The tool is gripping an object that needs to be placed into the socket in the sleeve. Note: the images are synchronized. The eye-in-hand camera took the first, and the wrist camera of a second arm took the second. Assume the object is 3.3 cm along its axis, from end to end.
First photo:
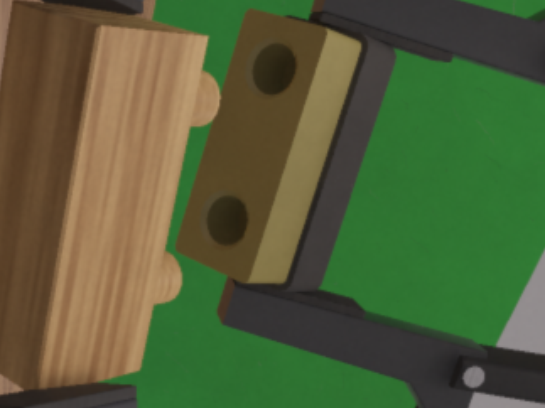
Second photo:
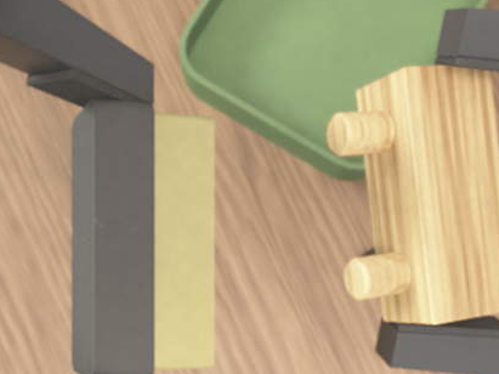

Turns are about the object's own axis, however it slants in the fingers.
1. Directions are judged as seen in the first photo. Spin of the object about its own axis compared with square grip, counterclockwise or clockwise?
Clockwise
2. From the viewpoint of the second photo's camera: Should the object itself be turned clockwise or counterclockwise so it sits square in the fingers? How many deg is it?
20 degrees clockwise
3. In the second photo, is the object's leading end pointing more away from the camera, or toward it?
Toward
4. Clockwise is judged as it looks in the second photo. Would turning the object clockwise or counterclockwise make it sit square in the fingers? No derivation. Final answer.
Clockwise
